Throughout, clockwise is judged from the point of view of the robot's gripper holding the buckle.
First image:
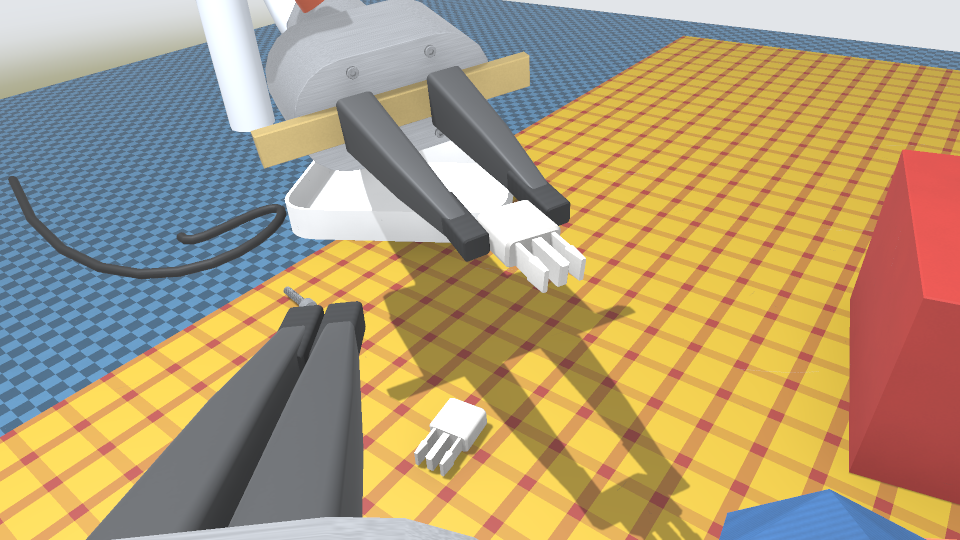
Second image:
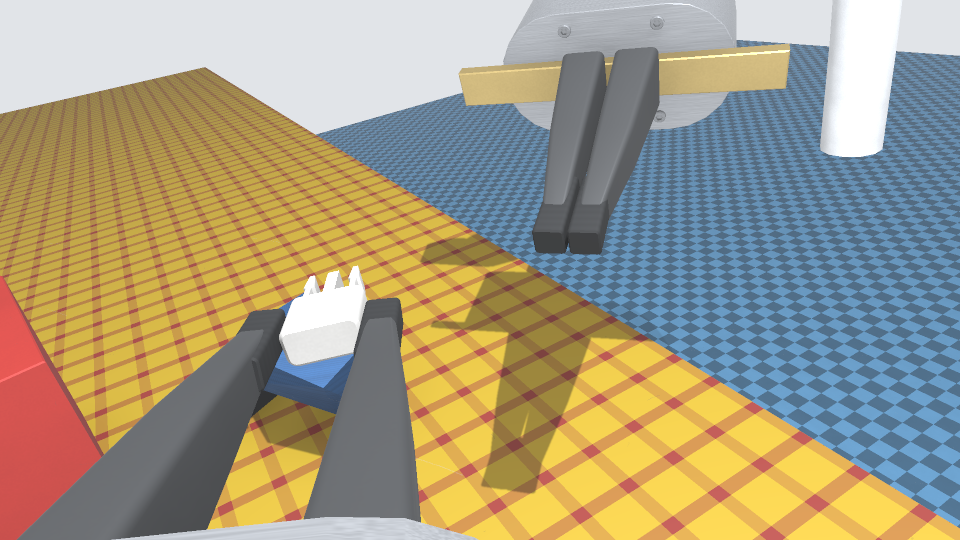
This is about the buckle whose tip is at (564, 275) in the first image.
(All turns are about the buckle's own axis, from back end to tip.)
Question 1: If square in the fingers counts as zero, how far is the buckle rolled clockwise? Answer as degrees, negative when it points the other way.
-7
